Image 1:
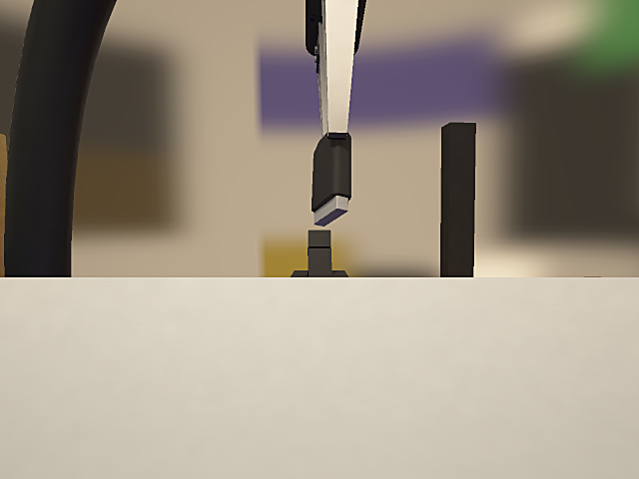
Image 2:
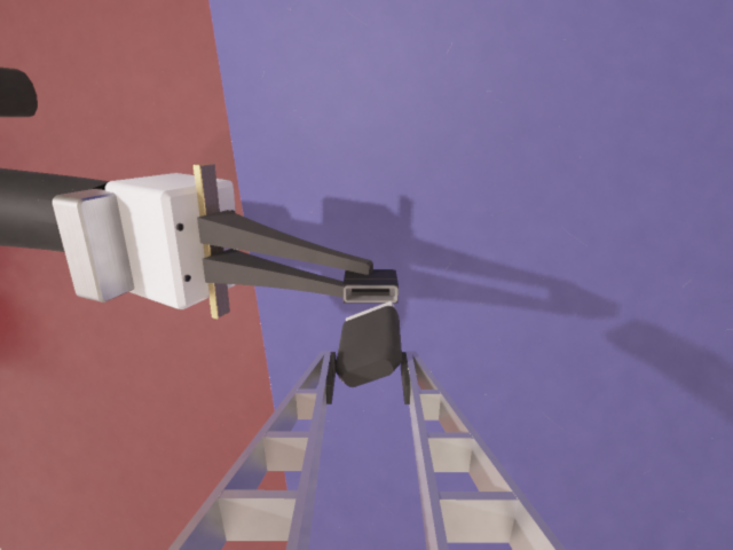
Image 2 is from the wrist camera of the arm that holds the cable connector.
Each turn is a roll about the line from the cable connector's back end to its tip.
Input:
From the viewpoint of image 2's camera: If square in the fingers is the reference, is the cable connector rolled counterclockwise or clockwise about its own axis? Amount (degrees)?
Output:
24° counterclockwise
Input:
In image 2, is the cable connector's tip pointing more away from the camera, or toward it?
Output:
Away
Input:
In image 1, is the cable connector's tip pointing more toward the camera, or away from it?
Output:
Toward
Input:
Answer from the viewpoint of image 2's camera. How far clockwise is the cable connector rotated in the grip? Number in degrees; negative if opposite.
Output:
-24
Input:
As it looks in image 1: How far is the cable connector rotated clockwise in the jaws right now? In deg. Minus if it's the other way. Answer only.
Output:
+24
